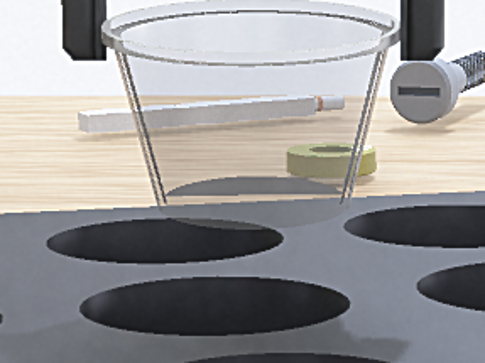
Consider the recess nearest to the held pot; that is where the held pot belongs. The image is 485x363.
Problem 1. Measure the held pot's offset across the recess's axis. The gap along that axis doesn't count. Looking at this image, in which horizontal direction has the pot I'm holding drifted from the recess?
To the right.

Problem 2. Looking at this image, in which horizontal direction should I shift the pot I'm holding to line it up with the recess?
To the left.

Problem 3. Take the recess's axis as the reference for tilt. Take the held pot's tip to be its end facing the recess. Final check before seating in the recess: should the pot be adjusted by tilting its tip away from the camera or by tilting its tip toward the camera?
It should be adjusted by tilting its tip 5° toward the camera.

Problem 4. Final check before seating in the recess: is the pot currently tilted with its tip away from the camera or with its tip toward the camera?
It is tilted with its tip 5° away from the camera.

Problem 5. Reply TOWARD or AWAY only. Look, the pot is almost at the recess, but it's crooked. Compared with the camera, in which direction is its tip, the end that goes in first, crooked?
AWAY

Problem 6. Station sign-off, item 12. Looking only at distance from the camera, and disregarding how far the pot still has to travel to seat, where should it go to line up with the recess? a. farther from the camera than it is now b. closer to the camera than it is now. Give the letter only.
b

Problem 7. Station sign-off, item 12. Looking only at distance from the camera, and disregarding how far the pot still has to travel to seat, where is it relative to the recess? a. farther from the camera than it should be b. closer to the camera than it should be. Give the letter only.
a
